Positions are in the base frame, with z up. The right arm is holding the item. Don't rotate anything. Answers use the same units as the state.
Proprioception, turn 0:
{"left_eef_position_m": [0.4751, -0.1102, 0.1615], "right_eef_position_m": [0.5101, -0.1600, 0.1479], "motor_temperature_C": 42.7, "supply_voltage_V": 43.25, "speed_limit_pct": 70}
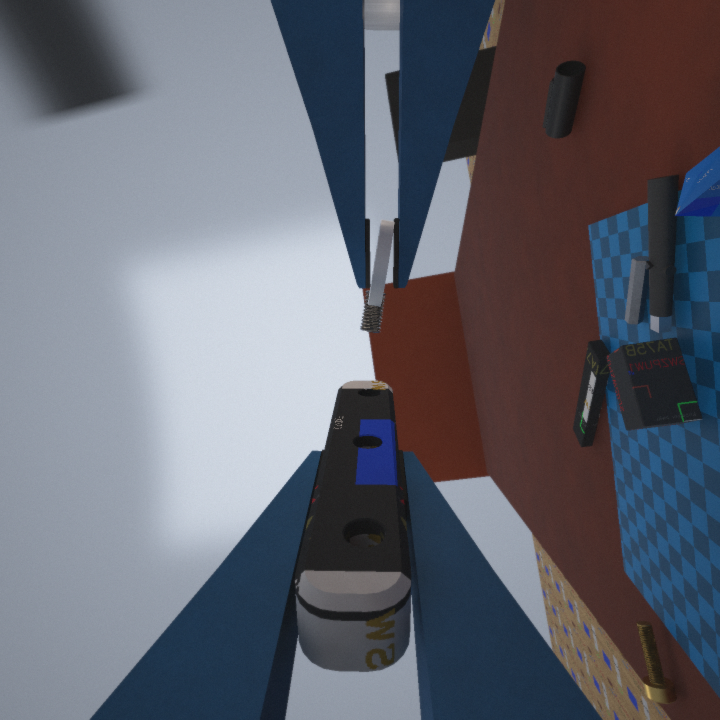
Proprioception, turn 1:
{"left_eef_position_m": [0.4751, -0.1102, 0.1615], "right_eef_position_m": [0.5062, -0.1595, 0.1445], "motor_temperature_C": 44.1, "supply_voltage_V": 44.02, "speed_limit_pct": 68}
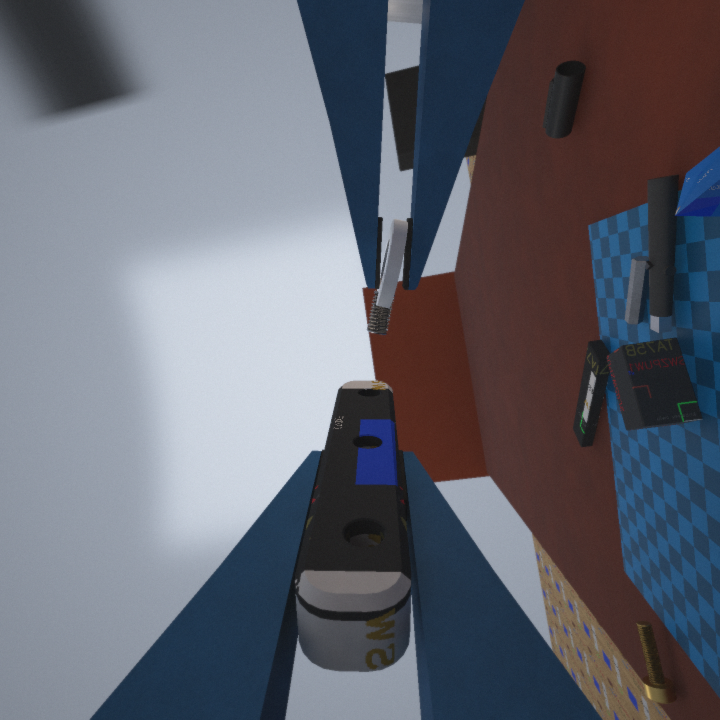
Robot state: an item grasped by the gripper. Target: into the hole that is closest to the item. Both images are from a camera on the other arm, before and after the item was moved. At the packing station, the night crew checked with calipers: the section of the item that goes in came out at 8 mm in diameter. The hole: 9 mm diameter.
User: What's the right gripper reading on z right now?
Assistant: 0.1445
